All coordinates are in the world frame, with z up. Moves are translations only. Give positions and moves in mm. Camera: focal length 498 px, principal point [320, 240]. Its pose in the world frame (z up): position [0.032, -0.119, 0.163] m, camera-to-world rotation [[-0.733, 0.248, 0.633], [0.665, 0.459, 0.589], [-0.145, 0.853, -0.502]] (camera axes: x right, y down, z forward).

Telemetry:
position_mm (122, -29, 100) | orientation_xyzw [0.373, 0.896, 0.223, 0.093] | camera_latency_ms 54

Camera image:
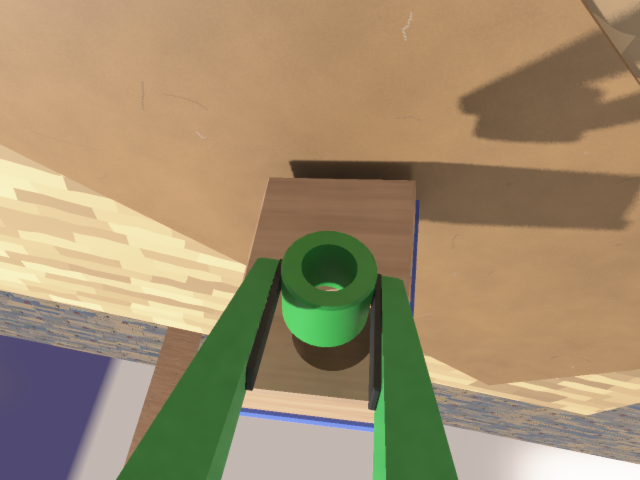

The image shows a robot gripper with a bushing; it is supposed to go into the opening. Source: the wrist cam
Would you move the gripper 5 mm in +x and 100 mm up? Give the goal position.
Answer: (127, -29, 200)
